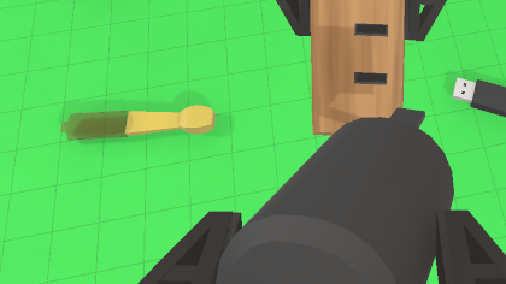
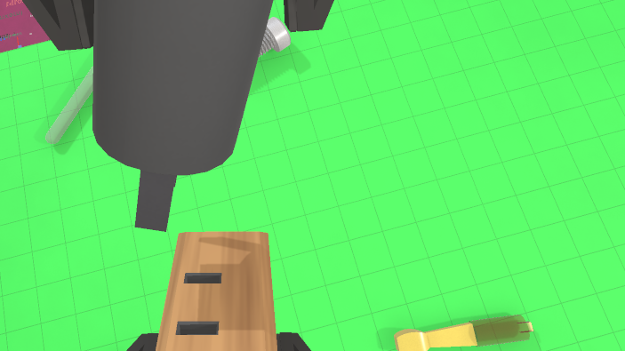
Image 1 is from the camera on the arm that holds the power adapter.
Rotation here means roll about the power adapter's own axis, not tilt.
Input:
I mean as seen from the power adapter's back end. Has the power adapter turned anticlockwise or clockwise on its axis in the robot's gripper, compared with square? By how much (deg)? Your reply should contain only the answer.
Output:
2.4° clockwise
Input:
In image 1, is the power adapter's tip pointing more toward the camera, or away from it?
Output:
Away
